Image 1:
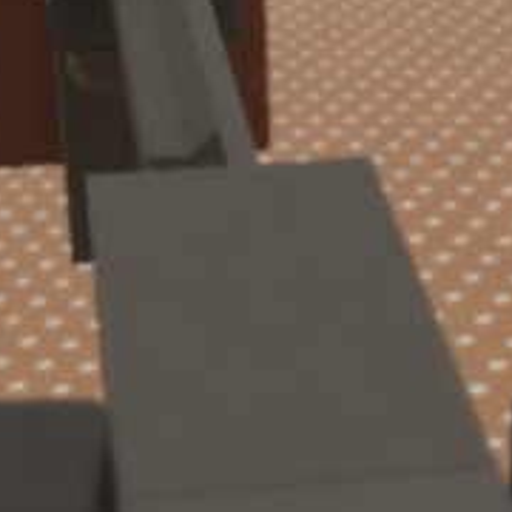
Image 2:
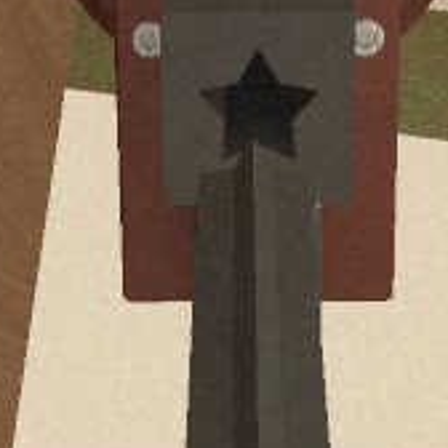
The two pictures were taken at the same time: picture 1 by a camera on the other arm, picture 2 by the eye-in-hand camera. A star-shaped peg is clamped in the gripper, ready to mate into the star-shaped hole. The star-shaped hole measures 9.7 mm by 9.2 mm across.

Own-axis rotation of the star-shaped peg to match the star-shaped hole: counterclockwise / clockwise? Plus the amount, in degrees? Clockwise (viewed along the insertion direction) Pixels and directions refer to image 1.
0 degrees
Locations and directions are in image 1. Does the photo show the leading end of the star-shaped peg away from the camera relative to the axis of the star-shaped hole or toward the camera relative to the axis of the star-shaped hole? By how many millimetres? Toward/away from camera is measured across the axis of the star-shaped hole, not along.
away, 0.4 mm
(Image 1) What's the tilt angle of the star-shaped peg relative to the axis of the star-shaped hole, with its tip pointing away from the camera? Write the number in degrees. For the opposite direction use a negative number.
0
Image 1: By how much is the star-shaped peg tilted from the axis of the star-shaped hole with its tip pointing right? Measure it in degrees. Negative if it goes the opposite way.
0
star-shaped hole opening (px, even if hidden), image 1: [234, 289]
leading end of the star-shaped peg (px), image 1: [200, 187]
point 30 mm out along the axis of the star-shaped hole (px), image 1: [190, 100]
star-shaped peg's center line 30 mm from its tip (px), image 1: [163, 29]
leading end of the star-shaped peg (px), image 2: [253, 191]
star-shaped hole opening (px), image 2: [258, 111]
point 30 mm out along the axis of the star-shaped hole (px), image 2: [260, 263]
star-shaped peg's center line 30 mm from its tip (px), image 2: [256, 382]
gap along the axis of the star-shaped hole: 15.9 mm
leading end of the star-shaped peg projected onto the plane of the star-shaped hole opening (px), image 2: [252, 117]
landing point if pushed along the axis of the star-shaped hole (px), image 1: [225, 297]
